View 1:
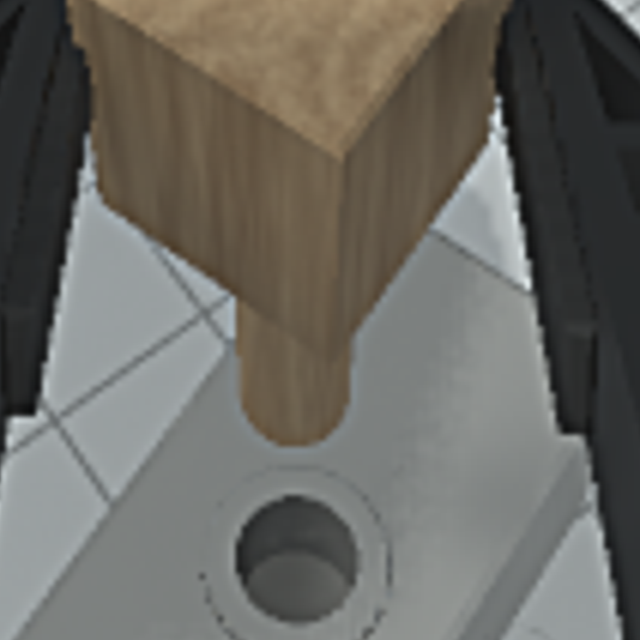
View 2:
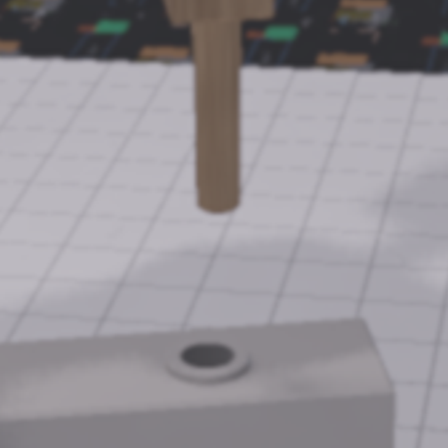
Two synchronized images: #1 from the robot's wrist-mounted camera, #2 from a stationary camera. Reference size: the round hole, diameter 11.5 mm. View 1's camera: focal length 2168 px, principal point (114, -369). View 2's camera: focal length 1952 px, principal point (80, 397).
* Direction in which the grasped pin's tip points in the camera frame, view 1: [0.06, 0.63, 0.77]
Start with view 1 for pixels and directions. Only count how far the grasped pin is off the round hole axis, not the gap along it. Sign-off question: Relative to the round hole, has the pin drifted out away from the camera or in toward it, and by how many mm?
Out away from the camera, 3.7 mm
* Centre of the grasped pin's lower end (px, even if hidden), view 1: (294, 395)
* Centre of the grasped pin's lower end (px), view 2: (218, 207)
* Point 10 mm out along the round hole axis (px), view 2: (206, 312)
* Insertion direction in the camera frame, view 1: [0.06, 0.63, 0.77]
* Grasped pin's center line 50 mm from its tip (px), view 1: (295, 118)
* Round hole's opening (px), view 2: (207, 355)
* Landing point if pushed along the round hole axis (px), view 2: (220, 349)
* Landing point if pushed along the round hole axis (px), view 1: (293, 517)
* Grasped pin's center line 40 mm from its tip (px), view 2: (216, 12)
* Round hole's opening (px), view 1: (296, 559)
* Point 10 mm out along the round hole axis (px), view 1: (297, 525)
